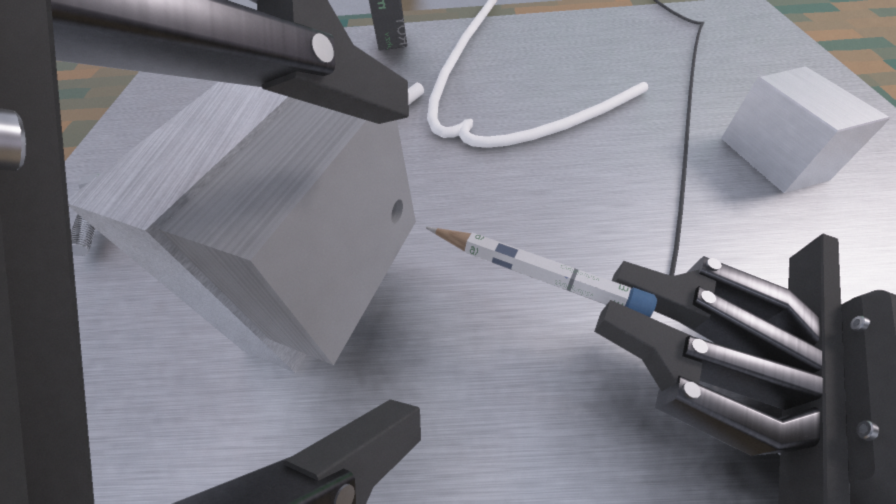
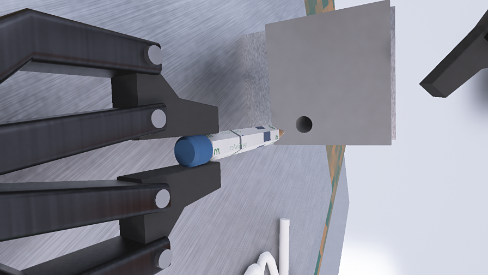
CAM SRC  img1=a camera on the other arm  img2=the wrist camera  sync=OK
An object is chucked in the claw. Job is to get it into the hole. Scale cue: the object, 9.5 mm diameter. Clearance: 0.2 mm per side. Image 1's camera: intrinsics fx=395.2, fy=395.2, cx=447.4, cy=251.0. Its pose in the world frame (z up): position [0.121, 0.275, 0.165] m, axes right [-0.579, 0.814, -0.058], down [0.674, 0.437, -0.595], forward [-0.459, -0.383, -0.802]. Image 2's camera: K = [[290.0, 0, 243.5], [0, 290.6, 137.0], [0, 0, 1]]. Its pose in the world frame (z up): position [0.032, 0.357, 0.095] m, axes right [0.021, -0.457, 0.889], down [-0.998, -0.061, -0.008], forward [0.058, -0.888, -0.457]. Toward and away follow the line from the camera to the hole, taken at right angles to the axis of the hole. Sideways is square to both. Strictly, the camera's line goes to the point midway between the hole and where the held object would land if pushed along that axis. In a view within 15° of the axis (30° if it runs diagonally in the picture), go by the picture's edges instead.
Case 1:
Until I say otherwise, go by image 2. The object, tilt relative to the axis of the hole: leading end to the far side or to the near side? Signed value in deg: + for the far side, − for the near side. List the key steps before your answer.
Leading end at (284, 131)
50 mm back along its center line: (243, 140)
If it were straight, that would be at (244, 151)
The difference has a component of 4.3 px to the near side
At about 2.12 px/mm, that's 4.3 / 2.12 = 2.0 mm
Its rear end leans asin(2.0 / 50) = 2° that way, so its leading end points to the far side
Answer: +2
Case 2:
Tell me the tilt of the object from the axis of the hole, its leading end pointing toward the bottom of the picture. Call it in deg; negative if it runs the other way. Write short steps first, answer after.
Leading end at (284, 131)
50 mm back along its center line: (243, 140)
If it were straight, that would be at (244, 151)
The difference has a component of 10.2 px toward the top of the picture
At about 2.44 px/mm, that's 10.2 / 2.44 = 4.2 mm
Its rear end leans asin(4.2 / 50) = 5° that way, so its leading end points toward the bottom of the picture
Answer: +5
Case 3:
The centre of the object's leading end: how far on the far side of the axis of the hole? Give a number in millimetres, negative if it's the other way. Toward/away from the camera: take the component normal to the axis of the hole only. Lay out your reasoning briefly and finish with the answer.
Image 2: leading end at (284, 131), hole at (303, 124)
Image 1: leading end at (426, 227), hole at (397, 211)
Let g be the gap along the axis, d the offset away from image 2's camera, and s the offset downward in image 2
s ≈ -1.4 mm
In image 2 it looks 11.5 mm out along the axis: 0.3 g + 0.96 d + 0.01 s = 11.5
In image 1 it looks 13.1 mm out along the axis: 0.91 g + 0.39 d + 0.09 s = 13.1
Solving: g = 10.8 mm, d = 8.6 mm
Answer: +8.6
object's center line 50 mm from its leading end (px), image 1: (544, 269)
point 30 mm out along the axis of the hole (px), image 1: (468, 230)
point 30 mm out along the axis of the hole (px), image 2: (287, 133)
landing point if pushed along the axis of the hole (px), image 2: (290, 128)
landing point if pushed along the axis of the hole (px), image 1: (403, 221)
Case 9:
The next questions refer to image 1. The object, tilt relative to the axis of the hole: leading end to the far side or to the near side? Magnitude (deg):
far side, 3°
